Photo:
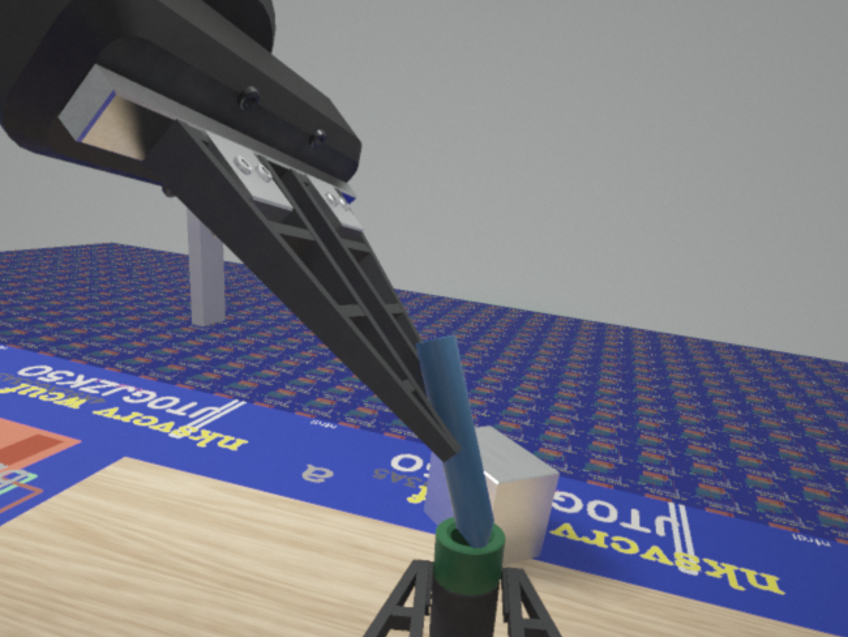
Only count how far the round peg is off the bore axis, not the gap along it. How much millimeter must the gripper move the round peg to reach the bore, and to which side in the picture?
2.8 mm to the left
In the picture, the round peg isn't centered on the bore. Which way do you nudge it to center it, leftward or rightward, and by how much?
Leftward, 2.8 mm
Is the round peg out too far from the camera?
No
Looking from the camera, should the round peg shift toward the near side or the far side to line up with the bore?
Far side
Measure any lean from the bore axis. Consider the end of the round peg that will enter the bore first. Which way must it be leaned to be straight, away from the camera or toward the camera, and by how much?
Away from the camera, 12°
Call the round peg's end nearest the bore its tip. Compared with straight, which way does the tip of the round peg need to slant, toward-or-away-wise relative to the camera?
Away from the camera
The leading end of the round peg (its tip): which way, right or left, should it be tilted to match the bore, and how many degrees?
Left, 17°
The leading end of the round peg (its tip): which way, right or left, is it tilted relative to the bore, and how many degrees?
Right, 17°
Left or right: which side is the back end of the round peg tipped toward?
Left
